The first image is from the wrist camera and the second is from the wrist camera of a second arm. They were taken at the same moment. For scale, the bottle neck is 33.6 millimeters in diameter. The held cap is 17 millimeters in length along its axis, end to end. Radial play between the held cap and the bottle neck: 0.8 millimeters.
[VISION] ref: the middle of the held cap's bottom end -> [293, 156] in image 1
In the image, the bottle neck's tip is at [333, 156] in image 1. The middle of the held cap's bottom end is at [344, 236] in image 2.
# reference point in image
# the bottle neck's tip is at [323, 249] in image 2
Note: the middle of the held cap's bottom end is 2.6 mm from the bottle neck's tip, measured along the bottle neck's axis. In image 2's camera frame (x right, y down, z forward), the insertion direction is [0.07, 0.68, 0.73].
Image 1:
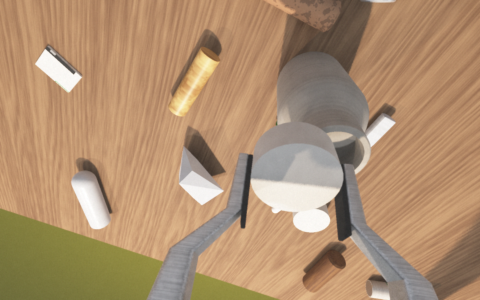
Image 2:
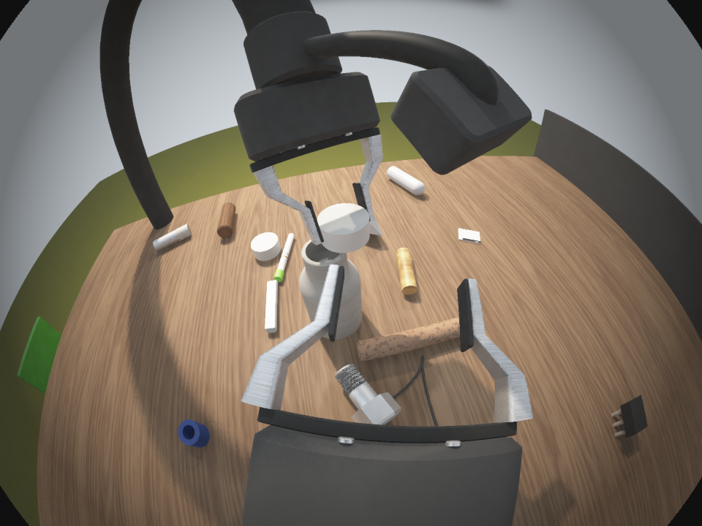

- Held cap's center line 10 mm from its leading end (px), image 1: [294, 169]
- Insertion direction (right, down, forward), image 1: [0.12, -0.57, 0.81]
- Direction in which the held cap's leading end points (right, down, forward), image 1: [0.12, -0.57, 0.81]
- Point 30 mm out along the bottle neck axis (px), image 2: [317, 216]
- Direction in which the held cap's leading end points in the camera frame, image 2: [0.07, 0.68, 0.73]
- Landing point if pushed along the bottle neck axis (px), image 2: [345, 238]
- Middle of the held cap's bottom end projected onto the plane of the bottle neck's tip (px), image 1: [292, 153]
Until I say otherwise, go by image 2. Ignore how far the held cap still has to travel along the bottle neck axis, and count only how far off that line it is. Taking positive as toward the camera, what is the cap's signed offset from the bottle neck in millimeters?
-8.4 mm
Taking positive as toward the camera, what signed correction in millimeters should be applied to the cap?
+8.4 mm
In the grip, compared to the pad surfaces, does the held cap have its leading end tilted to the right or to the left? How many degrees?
0 degrees
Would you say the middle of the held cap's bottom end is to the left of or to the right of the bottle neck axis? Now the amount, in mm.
17.3 mm right
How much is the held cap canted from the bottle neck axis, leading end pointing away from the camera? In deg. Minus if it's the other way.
0
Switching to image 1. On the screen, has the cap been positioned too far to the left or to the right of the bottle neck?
It has been positioned too far to the left.
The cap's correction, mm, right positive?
18.1 mm
